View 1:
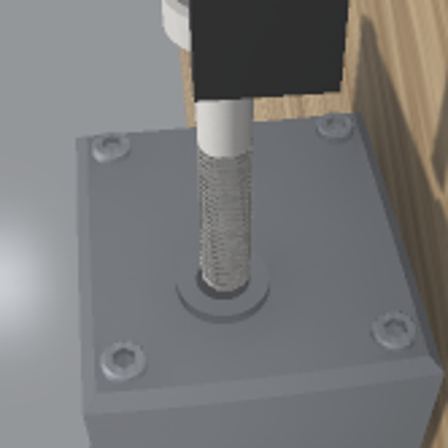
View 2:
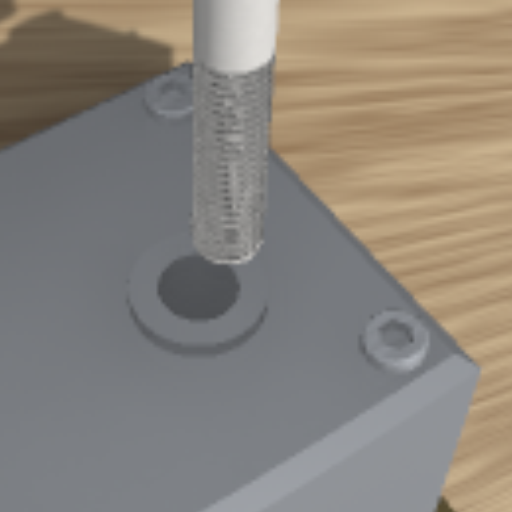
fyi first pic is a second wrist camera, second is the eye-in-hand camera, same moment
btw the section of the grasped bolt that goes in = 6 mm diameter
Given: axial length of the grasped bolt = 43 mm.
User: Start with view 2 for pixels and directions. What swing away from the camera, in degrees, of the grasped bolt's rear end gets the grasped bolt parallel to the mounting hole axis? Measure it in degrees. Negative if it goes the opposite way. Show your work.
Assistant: If it were straight, the grasped bolt would be seen about 37° from end-on
It's seen about 37° from end-on
Its rear end leans 37 - 37 = 0°
Answer: 0
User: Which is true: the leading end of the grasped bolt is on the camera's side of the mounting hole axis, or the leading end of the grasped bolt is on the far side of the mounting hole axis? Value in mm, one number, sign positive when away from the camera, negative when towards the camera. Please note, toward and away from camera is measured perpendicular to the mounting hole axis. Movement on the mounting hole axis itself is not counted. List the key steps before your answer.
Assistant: View 2: tip at [227, 237], mounting hole at [198, 287]
View 1: tip at [226, 272], mounting hole at [223, 278]
Let g be the gap along the axis, d the offset away from view 2's camera, and s the offset to the right in view 2
s ≈ 2.3 mm
In view 2 it looks 4.1 mm out along the axis: 0.57 g + 0.82 d - 0.01 s = 4.1
In view 1 it looks 0.7 mm out along the axis: 0.61 g - 0.39 d - 0.69 s = 0.7
Solving: g = 4.8 mm, d = 1.7 mm
Answer: 1.7
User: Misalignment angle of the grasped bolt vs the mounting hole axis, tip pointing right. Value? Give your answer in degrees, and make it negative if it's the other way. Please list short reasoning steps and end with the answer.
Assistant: Tip at [227, 237]
20 mm back along its center line: [233, 70]
If it were straight, that would be at [233, 70]
The difference has a component of 0.0 px right
At about 13.93 px/mm, that's 0.0 / 13.93 = 0.0 mm
Its rear end leans asin(0.0 / 20) = 0° that way
Answer: 0
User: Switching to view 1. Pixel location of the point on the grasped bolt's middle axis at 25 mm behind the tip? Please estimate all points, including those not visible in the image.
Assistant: [224, 123]
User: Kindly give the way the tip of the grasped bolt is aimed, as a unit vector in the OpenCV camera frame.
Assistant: [0.01, 0.77, 0.63]
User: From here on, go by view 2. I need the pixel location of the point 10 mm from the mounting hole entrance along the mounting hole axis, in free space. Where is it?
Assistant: [199, 214]
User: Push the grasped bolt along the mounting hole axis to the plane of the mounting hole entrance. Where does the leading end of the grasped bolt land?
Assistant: [225, 271]
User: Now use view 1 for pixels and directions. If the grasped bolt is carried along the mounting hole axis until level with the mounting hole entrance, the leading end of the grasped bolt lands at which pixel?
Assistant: [226, 295]
